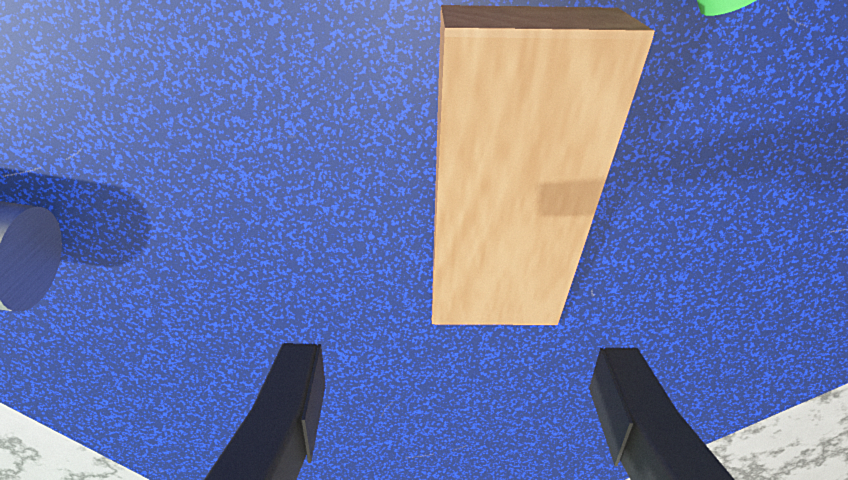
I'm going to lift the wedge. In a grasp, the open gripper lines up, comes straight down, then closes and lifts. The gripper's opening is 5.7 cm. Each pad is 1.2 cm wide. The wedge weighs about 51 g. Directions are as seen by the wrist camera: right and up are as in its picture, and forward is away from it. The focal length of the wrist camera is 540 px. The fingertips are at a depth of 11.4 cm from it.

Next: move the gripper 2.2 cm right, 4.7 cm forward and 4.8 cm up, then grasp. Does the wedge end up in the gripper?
Yes

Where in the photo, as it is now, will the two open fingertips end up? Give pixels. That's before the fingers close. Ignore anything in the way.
(426, 167) and (618, 171)

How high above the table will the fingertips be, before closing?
1.2 cm

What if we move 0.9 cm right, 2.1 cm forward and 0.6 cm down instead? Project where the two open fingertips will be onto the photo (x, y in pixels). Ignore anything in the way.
(374, 372) and (603, 374)

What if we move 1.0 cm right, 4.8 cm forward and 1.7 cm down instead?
(385, 385) and (575, 388)
